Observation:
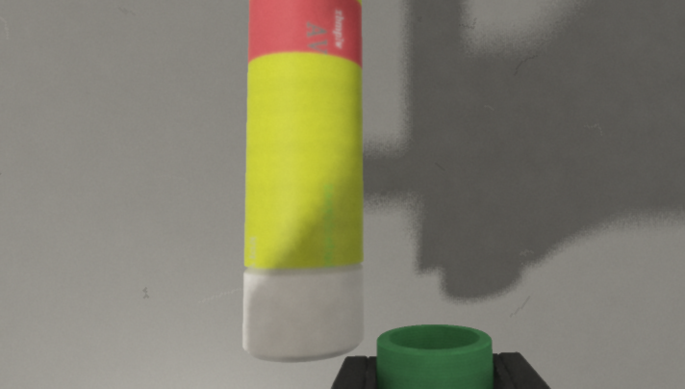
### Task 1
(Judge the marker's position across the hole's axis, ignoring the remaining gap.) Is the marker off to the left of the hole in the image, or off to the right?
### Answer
It's off to the left.
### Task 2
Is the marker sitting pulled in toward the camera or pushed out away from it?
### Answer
Pulled in toward the camera, 25 mm.
